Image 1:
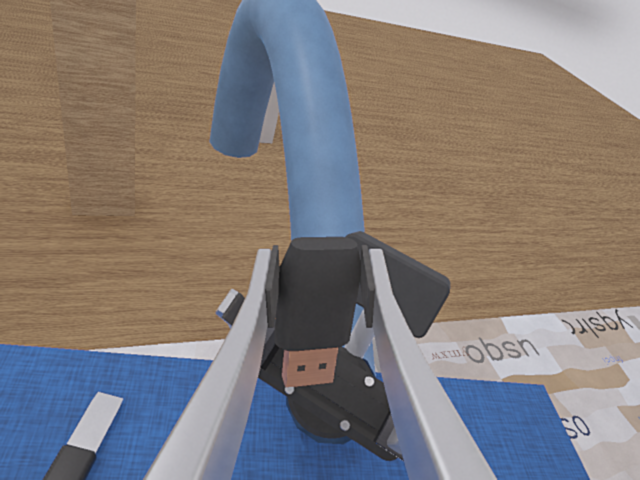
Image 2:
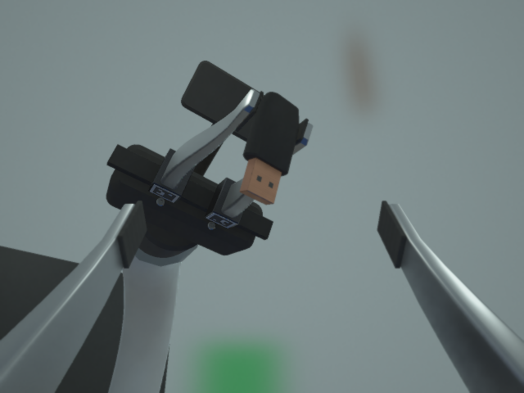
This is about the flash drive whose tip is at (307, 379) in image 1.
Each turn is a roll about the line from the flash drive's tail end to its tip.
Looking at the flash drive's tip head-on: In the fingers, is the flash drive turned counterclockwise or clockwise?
clockwise
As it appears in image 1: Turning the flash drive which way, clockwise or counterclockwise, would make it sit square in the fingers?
clockwise
